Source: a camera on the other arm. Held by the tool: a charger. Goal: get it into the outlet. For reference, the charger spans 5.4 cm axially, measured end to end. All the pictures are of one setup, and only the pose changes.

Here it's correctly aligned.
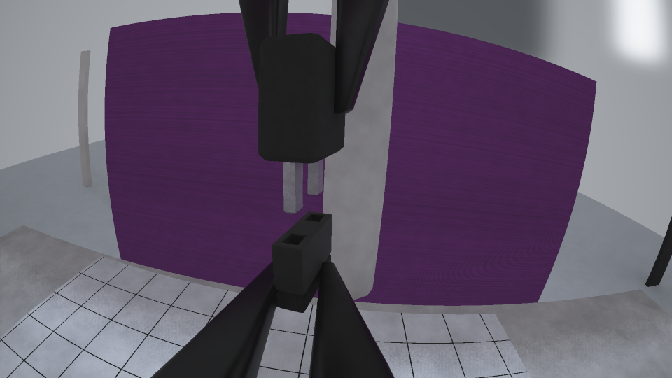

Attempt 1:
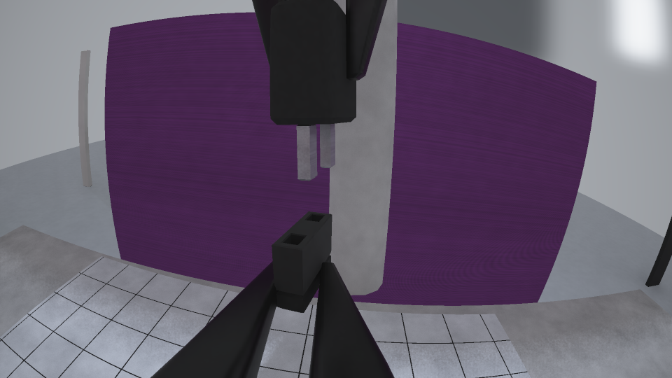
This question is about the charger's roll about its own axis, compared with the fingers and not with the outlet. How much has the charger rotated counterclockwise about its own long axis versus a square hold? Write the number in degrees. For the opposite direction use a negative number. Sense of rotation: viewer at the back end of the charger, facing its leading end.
0
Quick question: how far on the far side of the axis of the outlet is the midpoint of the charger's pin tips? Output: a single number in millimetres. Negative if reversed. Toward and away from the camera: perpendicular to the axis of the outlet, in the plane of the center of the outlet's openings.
-2.1
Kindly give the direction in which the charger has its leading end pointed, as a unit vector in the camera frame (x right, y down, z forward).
[0.00, 0.97, 0.24]

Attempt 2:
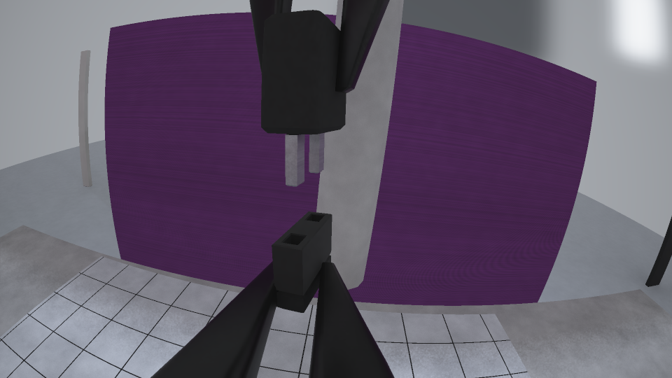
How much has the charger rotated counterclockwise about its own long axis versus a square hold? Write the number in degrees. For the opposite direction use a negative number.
0
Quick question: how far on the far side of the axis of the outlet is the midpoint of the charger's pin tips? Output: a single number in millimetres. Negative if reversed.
2.6
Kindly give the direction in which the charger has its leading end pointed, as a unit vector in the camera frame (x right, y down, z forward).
[-0.03, 0.97, 0.25]

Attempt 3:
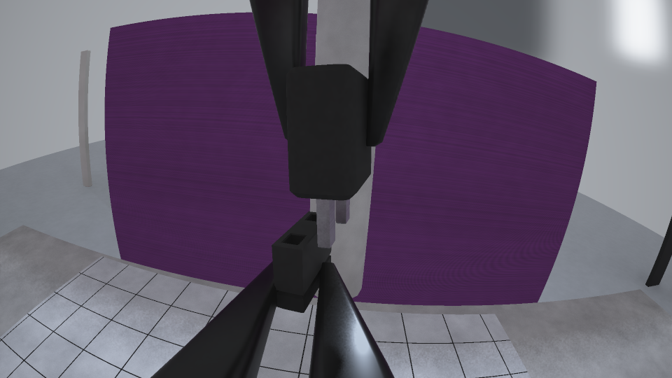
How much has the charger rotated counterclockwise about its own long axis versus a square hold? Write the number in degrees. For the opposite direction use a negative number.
-6
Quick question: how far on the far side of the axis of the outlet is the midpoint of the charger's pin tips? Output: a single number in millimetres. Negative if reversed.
-4.8
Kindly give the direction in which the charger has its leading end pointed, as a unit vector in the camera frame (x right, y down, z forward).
[0.01, 0.97, 0.24]

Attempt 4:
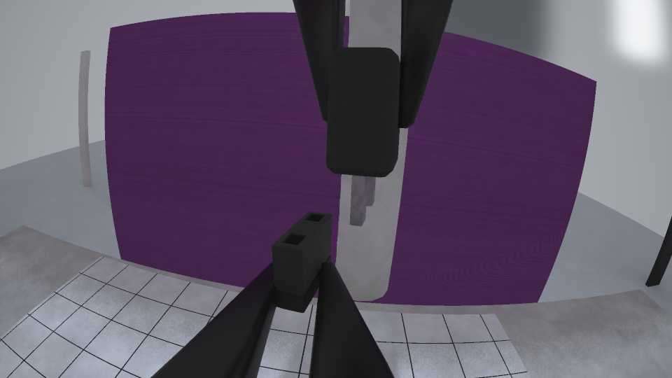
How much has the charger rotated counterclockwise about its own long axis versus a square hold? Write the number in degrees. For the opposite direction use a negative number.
0
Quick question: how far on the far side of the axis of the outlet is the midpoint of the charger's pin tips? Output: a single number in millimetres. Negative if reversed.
-0.4
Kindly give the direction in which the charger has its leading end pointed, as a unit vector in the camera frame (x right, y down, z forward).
[-0.04, 0.97, 0.24]

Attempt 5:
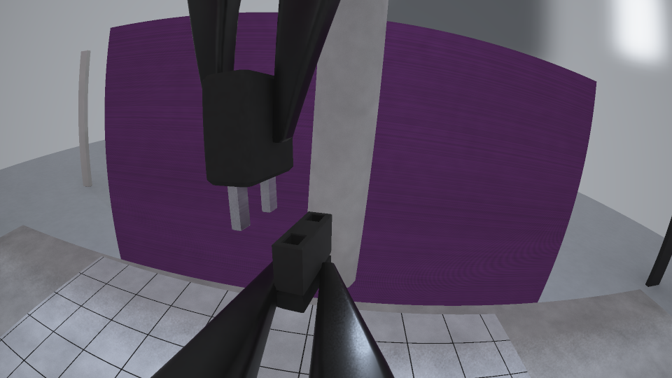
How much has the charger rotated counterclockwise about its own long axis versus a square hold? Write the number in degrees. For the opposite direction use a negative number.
0
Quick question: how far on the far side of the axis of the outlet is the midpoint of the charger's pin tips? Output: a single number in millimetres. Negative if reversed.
9.5
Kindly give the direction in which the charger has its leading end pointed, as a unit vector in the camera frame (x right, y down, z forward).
[0.00, 0.97, 0.23]

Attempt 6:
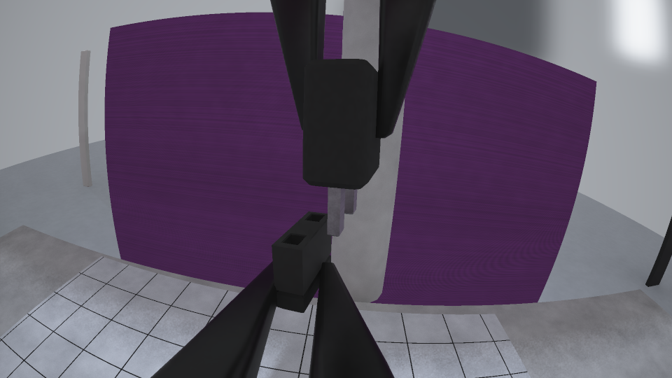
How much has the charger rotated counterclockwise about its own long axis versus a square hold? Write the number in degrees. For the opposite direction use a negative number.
0
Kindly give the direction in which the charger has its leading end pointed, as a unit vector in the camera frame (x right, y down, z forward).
[-0.03, 0.97, 0.25]
